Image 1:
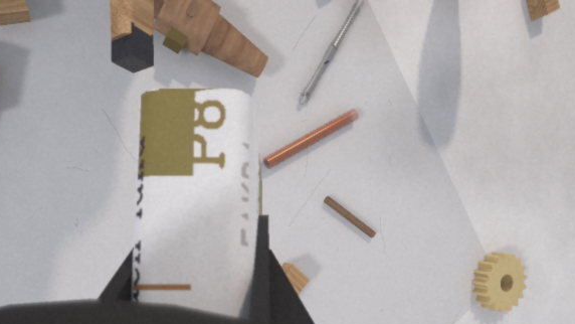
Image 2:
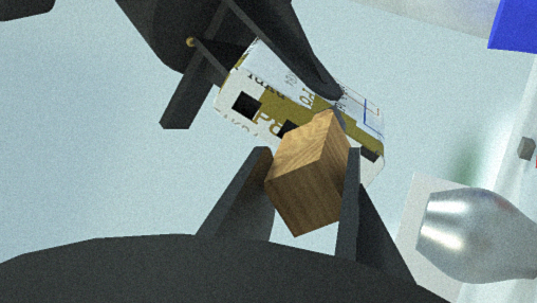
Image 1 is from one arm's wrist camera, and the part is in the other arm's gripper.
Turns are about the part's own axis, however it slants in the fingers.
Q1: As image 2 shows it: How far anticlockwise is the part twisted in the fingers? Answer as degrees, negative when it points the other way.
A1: 25

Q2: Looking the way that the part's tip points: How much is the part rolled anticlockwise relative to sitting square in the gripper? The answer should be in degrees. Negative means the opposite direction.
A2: 25

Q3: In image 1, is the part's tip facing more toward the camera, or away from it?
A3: Toward

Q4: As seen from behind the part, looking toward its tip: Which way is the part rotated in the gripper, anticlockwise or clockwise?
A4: Anticlockwise
